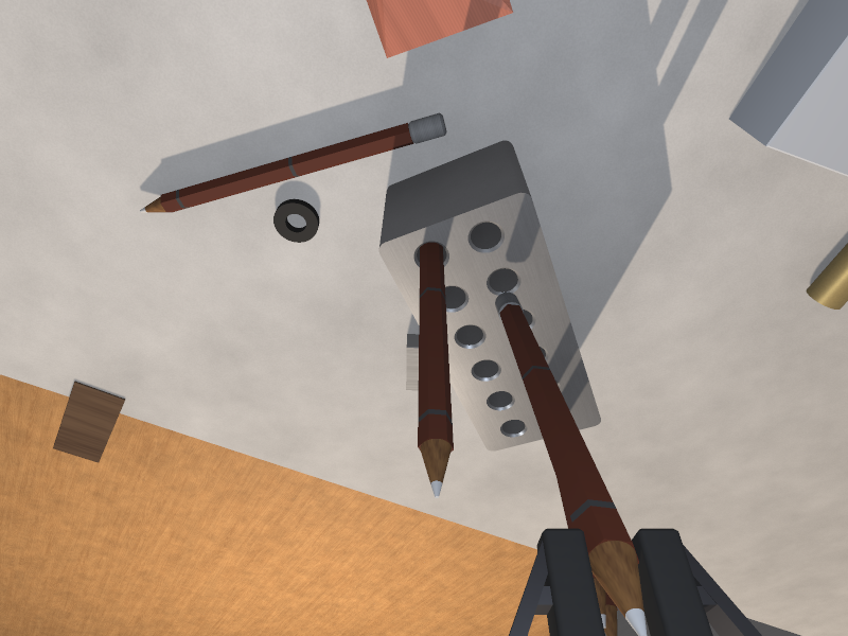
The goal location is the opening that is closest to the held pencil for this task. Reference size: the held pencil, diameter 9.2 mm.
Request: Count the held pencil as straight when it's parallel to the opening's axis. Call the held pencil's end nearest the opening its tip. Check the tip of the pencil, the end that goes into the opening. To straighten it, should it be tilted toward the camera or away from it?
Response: Toward the camera
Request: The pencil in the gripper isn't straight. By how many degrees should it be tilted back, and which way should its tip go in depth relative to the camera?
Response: 18.1°, tip toward the camera
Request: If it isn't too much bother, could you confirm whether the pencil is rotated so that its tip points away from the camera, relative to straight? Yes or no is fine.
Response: Yes
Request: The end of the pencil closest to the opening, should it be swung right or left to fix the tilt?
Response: It should be swung right.
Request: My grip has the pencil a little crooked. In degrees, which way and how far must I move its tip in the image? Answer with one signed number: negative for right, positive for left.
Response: -3.7°
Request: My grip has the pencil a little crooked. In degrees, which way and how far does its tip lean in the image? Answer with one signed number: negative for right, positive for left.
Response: 3.7°
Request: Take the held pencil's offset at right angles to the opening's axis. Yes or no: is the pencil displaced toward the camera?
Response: No
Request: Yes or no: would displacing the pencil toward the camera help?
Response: Yes
